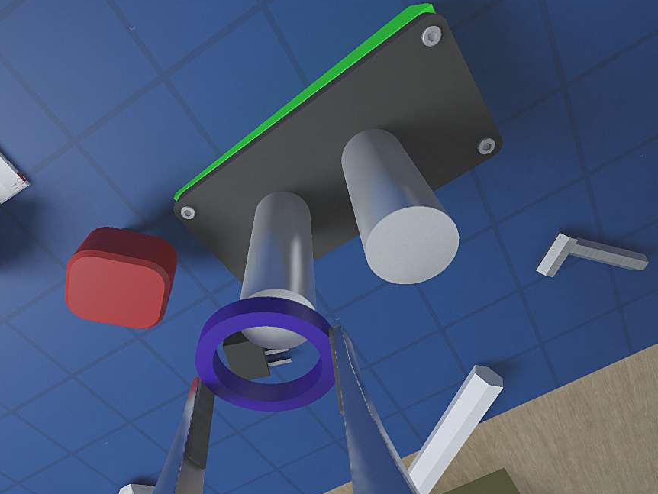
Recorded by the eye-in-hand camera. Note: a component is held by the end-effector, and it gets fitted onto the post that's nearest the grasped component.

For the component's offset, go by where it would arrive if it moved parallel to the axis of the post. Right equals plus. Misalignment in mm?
-2 mm
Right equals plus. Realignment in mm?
2 mm
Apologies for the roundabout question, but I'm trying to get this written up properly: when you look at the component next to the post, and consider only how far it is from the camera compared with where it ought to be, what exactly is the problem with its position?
It's too far from the camera
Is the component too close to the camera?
No.
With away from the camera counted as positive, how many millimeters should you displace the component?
-4 mm
